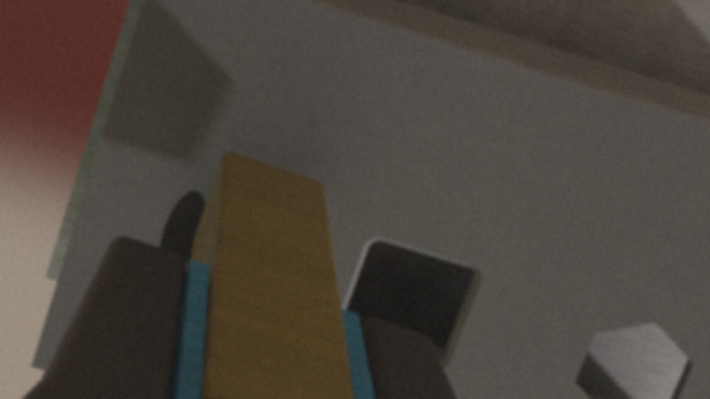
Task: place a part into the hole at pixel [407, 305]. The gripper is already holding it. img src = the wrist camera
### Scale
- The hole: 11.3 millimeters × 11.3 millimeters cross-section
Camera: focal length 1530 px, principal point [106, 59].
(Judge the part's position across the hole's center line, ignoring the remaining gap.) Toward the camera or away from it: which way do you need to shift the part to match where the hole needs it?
Away
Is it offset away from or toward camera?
Toward
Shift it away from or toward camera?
Away
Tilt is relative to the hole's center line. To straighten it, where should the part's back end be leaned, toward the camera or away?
It should be leaned away from the camera.
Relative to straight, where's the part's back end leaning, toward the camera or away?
It's leaning toward the camera.
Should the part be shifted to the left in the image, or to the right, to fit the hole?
It should be shifted to the right.
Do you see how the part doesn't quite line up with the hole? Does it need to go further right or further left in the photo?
It needs to go further right.
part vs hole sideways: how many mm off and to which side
13.4 mm, left
